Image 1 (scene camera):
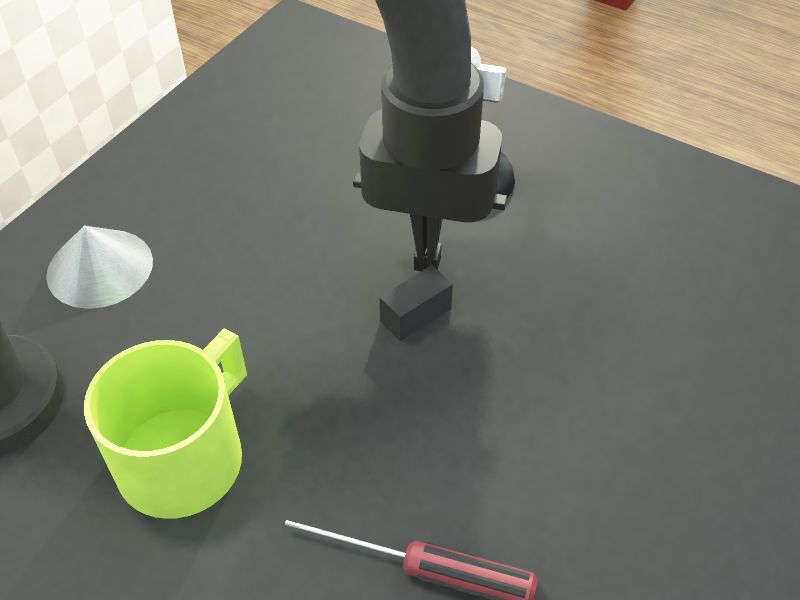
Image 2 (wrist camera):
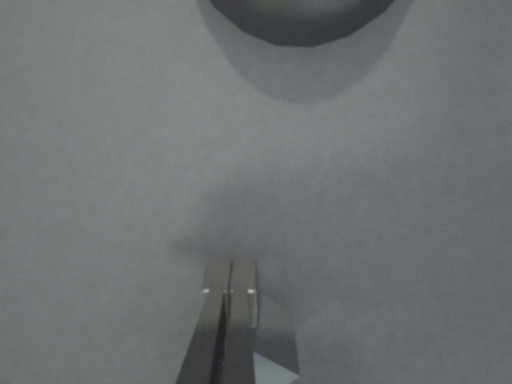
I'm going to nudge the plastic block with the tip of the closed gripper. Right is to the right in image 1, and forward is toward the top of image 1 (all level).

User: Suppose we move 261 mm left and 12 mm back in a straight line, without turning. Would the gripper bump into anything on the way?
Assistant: Yes
